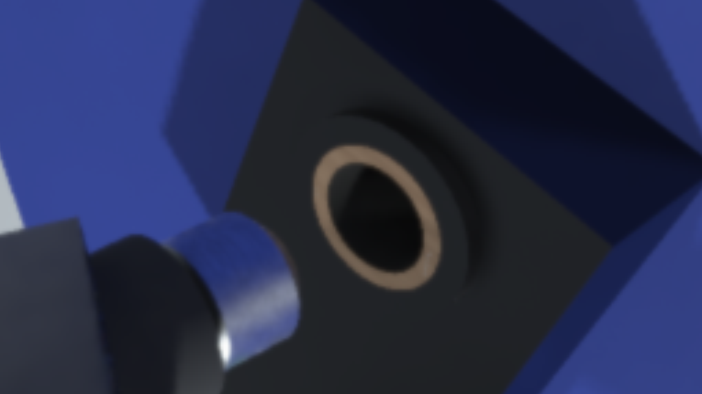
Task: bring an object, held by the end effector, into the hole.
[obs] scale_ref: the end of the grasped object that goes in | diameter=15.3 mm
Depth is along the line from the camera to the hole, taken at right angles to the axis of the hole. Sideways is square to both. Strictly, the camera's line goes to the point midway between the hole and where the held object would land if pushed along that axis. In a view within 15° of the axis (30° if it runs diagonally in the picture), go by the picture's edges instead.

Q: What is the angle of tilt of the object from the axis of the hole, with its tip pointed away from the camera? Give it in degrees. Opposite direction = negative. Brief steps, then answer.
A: Tip at (268, 267)
20 mm back along its center line: (120, 342)
If it were straight, that would be at (134, 351)
The difference has a component of 8.1 px away from the camera
At about 4.61 px/mm, that's 8.1 / 4.61 = 1.8 mm
Its rear end leans asin(1.8 / 20) = 5° that way, so its tip points towards the camera
Final answer: -5
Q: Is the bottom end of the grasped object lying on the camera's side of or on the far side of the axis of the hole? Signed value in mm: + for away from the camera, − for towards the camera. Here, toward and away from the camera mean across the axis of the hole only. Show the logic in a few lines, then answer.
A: Tip at (268, 267), hole at (374, 218)
Gap along the axis ≈ 27.6 mm
Pushed straight in, it lands at (425, 170)
Its miss has a component of 69.6 px towards the camera
Scale that way ≈ 5.46 px/mm
Offset = 69.6 / 5.46 = 12.7 mm
Final answer: -12.7
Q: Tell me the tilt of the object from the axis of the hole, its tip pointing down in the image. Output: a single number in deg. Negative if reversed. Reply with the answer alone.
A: 4
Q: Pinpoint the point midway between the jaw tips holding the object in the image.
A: (37, 364)
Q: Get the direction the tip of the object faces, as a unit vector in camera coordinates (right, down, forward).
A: [0.85, -0.35, 0.40]
